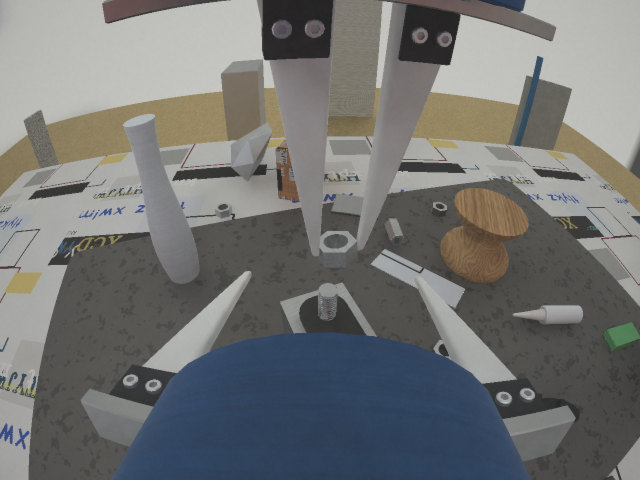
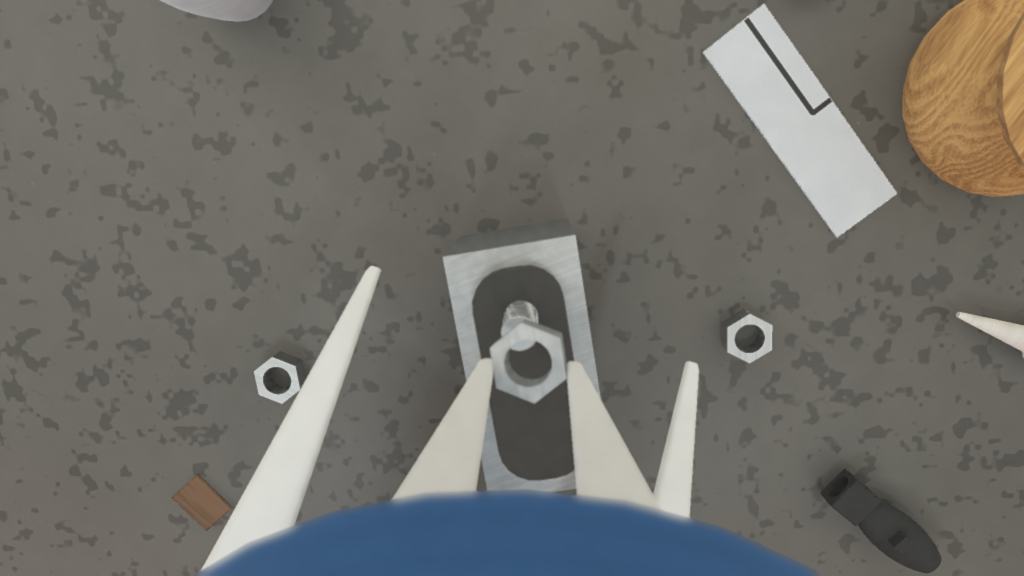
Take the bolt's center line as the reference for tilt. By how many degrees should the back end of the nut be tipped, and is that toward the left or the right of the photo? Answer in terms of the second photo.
4.7°, toward the right.

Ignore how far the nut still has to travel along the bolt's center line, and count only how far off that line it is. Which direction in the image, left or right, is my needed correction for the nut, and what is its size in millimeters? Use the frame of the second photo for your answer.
Left, 3.4 mm

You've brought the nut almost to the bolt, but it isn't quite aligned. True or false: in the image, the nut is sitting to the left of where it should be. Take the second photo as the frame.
False

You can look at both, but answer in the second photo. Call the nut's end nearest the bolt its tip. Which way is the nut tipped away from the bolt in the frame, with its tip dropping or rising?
dropping

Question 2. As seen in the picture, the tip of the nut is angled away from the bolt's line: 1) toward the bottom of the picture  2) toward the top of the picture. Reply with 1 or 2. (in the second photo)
1

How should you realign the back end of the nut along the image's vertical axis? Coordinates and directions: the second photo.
Tilt it down
